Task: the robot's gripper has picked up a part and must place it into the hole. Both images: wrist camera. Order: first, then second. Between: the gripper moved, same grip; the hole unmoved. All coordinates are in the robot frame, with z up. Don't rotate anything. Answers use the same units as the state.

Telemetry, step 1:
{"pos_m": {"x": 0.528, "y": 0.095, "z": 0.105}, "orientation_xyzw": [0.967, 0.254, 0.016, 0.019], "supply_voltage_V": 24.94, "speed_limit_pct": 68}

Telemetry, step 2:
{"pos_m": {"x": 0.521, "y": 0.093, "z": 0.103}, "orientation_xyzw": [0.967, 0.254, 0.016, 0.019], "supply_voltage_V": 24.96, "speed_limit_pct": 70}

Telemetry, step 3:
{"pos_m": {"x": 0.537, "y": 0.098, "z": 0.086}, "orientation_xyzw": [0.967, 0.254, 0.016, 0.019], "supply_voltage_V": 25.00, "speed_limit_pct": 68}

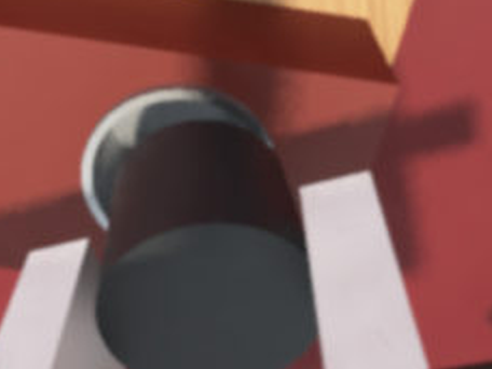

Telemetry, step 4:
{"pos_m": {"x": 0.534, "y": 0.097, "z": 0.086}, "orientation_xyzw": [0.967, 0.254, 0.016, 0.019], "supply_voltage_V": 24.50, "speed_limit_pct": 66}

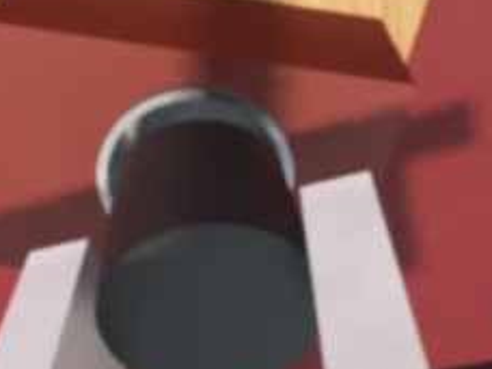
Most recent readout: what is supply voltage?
24.50 V

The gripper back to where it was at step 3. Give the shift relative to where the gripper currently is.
{"x": 0.003, "y": 0.001, "z": 0.000}

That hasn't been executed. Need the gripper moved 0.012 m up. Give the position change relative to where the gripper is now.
{"x": 0.000, "y": 0.000, "z": 0.012}
